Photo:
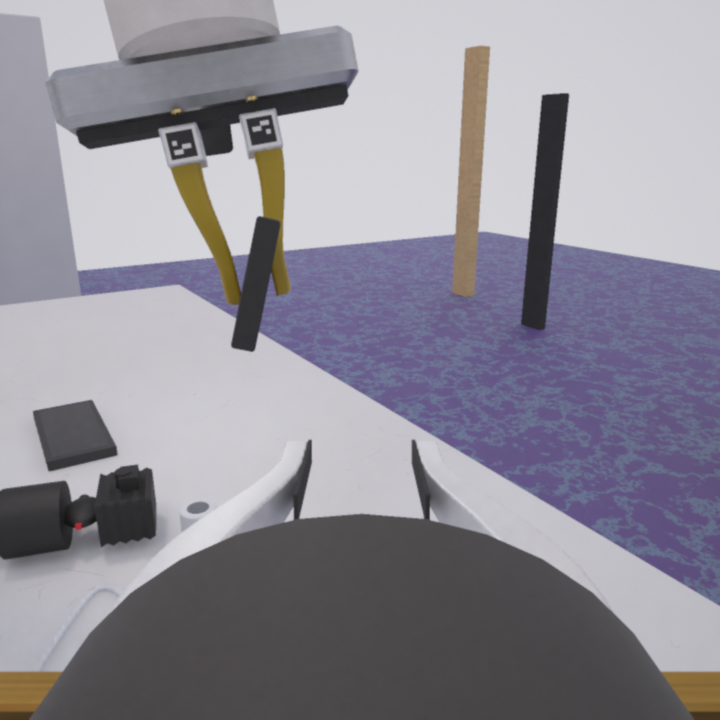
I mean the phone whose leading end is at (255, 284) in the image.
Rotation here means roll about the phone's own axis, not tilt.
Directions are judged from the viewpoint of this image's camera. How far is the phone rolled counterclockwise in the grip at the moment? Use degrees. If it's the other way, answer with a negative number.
-24
